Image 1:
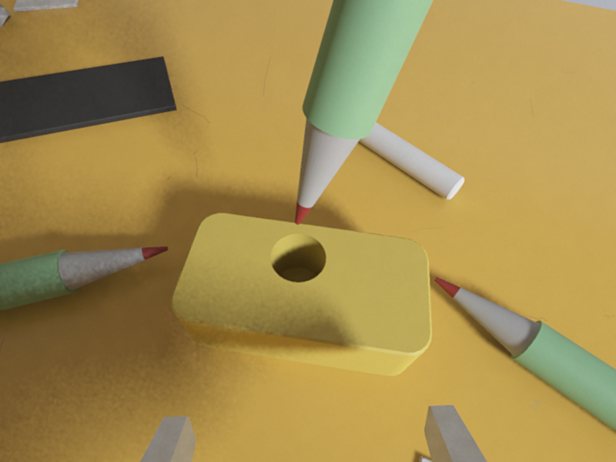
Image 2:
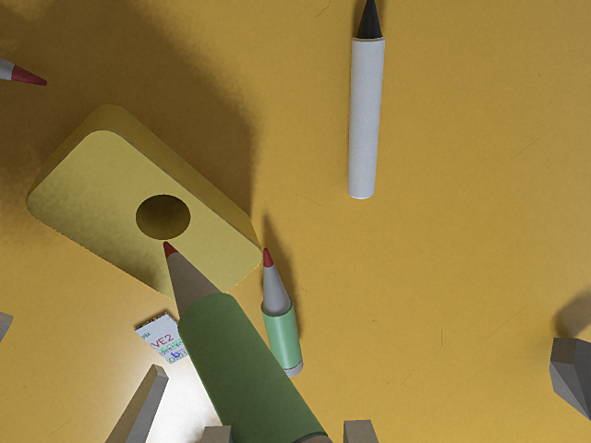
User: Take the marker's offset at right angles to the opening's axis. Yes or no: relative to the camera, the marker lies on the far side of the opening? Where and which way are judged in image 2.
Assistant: No
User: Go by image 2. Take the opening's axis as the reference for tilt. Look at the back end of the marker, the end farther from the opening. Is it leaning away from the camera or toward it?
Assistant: Away
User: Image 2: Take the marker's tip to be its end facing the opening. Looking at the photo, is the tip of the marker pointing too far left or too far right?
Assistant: It's pointing too far left.
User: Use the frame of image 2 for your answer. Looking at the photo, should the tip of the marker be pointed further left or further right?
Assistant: It should be pointed further right.
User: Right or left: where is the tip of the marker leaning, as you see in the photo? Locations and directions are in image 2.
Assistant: left
